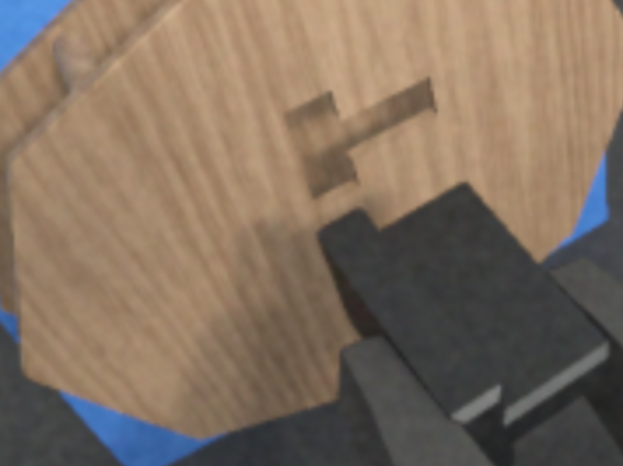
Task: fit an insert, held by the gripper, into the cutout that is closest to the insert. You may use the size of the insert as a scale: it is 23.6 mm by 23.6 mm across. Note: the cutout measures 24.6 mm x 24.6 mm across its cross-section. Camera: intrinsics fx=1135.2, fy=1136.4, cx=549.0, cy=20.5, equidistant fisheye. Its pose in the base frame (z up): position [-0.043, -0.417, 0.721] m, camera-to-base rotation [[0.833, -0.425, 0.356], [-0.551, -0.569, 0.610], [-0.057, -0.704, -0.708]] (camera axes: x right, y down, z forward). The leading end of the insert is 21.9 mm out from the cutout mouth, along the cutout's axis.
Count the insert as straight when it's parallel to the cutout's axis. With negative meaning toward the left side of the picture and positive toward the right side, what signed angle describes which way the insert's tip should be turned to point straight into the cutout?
+2°
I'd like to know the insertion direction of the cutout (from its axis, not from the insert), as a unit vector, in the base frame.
[0.00, 1.00, 0.00]
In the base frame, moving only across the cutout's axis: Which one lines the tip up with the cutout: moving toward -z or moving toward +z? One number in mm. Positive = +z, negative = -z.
-2
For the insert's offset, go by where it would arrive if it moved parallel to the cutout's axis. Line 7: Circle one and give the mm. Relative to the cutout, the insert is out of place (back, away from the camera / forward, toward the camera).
Forward, toward the camera, 4 mm
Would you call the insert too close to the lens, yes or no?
Yes
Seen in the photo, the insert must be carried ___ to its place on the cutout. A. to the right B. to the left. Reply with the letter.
A
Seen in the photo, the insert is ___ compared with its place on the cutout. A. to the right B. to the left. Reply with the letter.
B
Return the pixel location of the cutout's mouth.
(368, 130)
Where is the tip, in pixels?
(398, 233)
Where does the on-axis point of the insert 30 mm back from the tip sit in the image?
(516, 381)
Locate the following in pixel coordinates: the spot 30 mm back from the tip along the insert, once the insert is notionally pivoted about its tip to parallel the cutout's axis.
(508, 386)
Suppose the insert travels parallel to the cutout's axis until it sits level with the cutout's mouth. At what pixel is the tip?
(332, 137)
